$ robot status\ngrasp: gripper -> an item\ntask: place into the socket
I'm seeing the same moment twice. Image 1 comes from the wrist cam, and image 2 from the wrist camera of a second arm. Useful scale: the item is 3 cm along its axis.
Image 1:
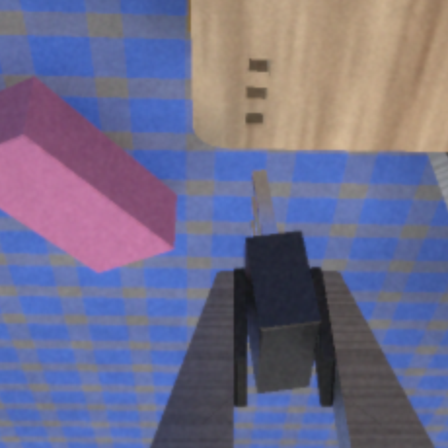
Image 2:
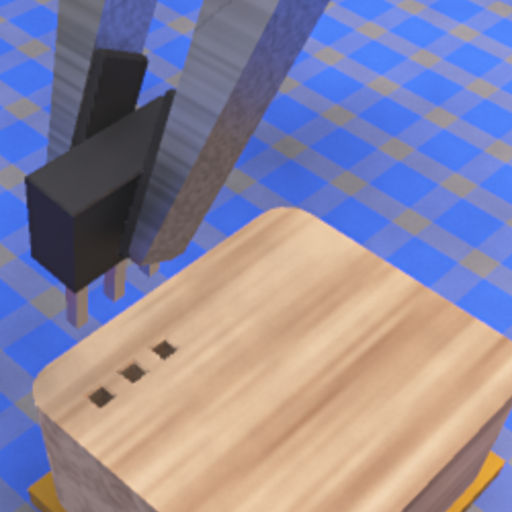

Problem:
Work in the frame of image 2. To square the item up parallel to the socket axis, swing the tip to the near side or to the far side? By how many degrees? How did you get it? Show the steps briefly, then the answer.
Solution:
Tip at (114, 294)
20 mm back along its center line: (117, 205)
If it were straight, that would be at (104, 195)
The difference has a component of 9.6 px to the near side
At about 4.65 px/mm, that's 9.6 / 4.65 = 2.1 mm
Its tail end leans asin(2.1 / 20) = 6° that way, so its tip points to the far side
Final answer: near side, 6 degrees

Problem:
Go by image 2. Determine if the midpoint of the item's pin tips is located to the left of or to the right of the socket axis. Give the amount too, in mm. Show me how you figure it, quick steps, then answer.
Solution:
Tip at (114, 294), socket at (133, 371)
Gap along the axis ≈ 21.8 mm
Pushed straight in, it lands at (122, 379)
Its miss has a component of 11.3 px left
Scale that way ≈ 5.47 px/mm
Offset = 11.3 / 5.47 = 2.1 mm
Final answer: left, 2.1 mm

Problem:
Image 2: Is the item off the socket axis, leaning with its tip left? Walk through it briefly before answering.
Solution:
Tip at (114, 294)
20 mm back along its center line: (117, 205)
If it were straight, that would be at (104, 195)
The difference has a component of 12.6 px right
At about 7.05 px/mm, that's 12.6 / 7.05 = 1.8 mm
Its tail end leans asin(1.8 / 20) = 5° that way, so its tip points left
Final answer: yes

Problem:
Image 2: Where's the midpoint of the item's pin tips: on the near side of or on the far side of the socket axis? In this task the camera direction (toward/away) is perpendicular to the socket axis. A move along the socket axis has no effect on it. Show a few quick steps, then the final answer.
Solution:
Image 2: tip at (114, 294), socket at (133, 371)
Image 1: tip at (257, 199), socket at (256, 94)
Let g be the gap along the axis, d the offset away from image 2's camera, and s the offset to the right in image 2
s ≈ -2.1 mm
In image 2 it looks 12.6 mm out along the axis: 0.64 g + 0.77 d + 0.01 s = 12.6
In image 1 it looks 18.6 mm out along the axis: 0.77 g - 0.43 d - 0.47 s = 18.6
Solving: g = 21.9 mm, d = -1.8 mm
Final answer: near side
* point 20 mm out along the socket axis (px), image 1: (258, 182)
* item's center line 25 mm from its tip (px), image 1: (281, 331)
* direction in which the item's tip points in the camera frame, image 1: [-0.14, -0.77, 0.63]
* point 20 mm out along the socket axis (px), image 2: (126, 294)
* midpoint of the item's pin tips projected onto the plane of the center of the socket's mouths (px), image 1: (256, 103)

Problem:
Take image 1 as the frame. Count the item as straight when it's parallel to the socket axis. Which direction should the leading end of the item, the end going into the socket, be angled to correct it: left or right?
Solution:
right
